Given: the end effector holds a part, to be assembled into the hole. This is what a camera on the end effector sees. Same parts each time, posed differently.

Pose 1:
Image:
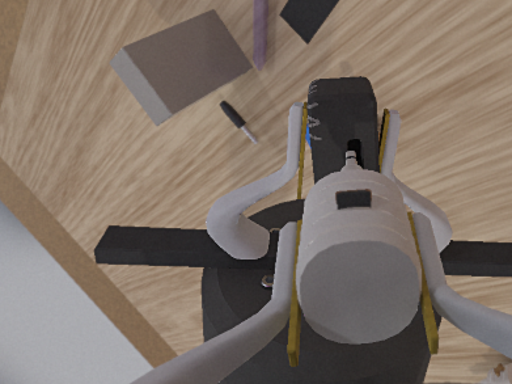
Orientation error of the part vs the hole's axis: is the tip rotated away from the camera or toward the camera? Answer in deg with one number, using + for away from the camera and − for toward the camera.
0

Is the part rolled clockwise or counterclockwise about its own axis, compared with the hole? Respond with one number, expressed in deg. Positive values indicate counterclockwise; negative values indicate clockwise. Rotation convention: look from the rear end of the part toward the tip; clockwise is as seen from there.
0

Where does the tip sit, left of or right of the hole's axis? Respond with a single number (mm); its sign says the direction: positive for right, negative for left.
-1.2

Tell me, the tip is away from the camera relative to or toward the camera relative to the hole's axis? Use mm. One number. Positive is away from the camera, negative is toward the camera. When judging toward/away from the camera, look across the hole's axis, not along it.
1.4

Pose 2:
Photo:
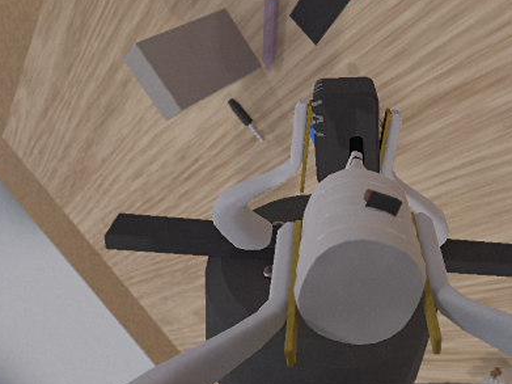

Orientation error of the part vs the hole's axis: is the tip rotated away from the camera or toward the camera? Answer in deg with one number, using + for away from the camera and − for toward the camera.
0

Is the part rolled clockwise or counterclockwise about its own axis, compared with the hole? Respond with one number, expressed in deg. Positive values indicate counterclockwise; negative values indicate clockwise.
-24

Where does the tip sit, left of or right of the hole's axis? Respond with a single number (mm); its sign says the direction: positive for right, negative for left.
-1.5

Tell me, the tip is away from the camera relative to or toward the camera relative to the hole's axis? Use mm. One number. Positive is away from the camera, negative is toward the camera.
0.1

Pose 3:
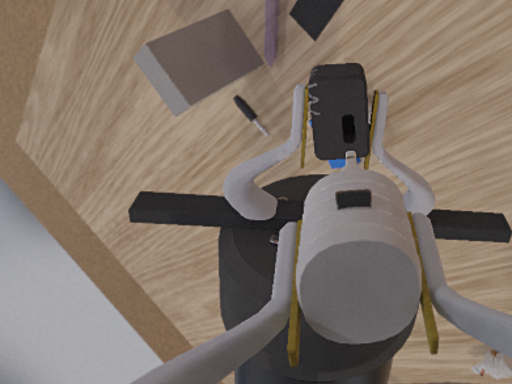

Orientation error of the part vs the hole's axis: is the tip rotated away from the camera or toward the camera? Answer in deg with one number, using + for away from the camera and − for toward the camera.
0

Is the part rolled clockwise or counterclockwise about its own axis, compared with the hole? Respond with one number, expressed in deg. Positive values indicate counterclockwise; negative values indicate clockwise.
0

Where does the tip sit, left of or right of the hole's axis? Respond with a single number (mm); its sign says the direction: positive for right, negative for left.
0.0

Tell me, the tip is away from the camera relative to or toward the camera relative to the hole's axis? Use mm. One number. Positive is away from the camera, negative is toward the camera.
0.0

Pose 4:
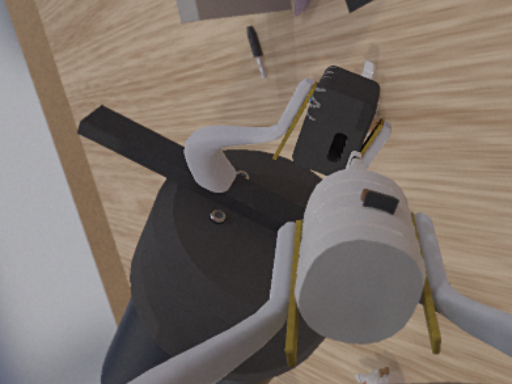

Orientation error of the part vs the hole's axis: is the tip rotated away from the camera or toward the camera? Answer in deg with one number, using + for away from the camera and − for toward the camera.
6

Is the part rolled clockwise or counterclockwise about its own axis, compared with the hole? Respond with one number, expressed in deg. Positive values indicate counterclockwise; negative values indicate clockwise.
1

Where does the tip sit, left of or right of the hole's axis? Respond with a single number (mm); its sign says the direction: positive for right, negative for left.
4.6

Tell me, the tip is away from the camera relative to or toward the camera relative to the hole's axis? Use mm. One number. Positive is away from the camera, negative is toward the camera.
-2.2

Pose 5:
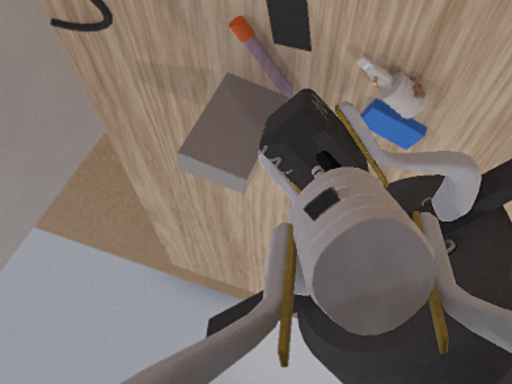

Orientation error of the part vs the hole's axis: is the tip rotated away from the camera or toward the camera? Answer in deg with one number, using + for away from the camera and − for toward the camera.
9

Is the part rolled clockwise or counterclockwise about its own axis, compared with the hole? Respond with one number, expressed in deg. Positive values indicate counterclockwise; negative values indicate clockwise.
-4

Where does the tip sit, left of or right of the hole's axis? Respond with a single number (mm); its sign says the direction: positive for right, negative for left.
-2.2

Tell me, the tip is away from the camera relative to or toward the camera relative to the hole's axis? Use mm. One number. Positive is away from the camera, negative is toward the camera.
2.5

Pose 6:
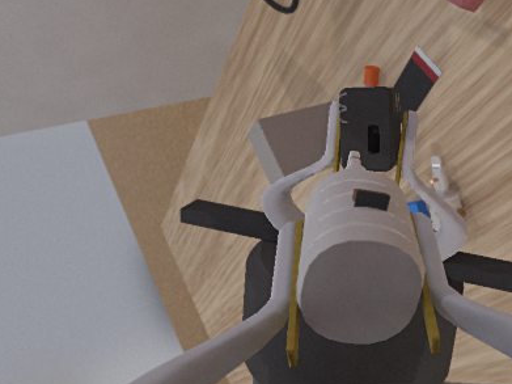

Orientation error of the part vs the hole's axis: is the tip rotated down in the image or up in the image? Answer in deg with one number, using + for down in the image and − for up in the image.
-17

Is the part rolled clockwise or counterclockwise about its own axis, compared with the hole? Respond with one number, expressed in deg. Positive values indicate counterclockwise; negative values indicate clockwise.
-15

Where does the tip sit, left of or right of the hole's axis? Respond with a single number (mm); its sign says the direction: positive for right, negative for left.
0.3

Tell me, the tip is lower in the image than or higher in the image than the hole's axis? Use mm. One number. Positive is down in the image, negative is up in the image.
3.1

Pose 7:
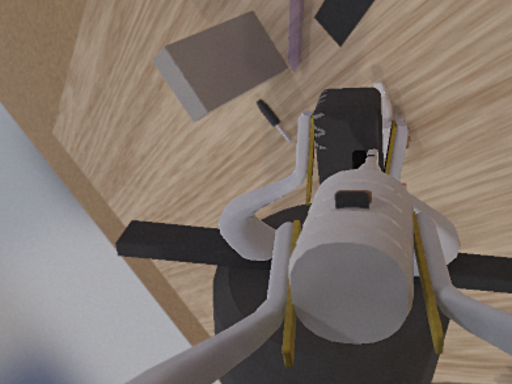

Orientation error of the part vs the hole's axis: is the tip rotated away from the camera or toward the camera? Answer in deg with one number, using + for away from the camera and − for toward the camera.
-1

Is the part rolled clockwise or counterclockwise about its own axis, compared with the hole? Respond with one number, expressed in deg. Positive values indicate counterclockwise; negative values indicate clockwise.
0

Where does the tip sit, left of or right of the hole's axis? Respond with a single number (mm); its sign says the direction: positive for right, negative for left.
3.5

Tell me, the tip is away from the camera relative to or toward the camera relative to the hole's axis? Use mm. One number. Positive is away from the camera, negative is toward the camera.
-2.3

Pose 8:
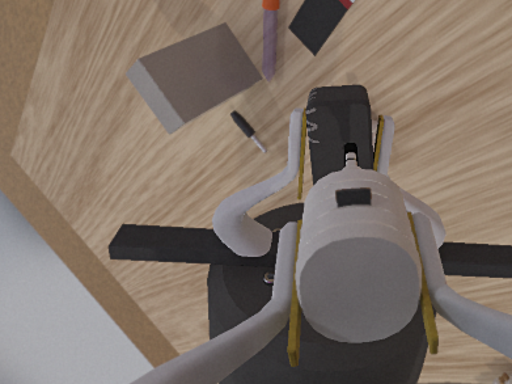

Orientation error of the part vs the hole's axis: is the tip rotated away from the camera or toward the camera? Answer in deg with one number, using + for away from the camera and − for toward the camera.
0

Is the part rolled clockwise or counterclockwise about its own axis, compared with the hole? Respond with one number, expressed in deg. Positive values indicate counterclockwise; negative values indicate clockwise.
0

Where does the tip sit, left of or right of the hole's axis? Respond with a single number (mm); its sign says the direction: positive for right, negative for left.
0.0

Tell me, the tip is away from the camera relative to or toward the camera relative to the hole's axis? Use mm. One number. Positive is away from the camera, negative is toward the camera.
-1.7
